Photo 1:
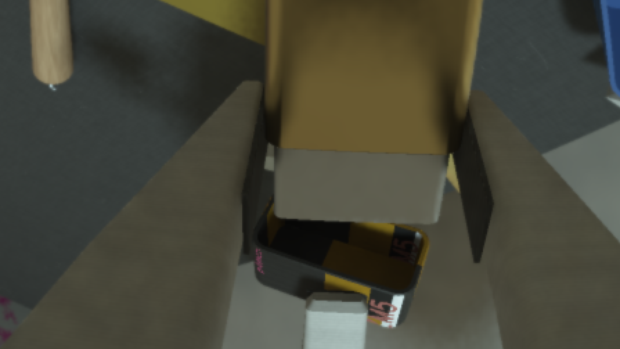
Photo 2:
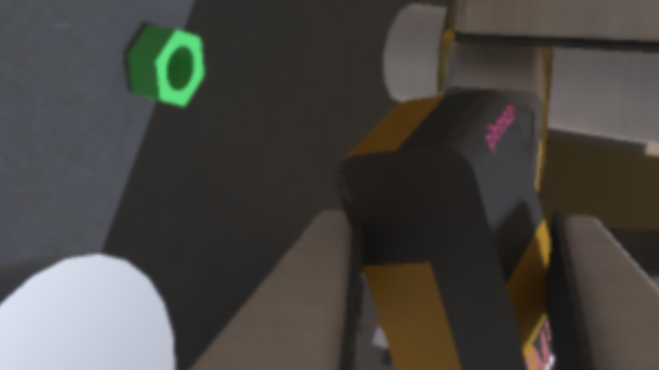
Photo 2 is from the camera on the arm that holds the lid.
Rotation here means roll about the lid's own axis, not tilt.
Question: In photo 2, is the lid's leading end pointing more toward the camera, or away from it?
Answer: Away

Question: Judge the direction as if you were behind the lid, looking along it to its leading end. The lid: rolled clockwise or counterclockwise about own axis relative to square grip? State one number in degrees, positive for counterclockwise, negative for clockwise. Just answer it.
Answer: 18

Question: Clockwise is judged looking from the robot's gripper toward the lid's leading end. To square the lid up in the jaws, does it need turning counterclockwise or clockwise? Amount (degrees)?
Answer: Clockwise, 18°

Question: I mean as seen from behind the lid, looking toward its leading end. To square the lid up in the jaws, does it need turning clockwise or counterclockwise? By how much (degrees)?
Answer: Clockwise, 18°
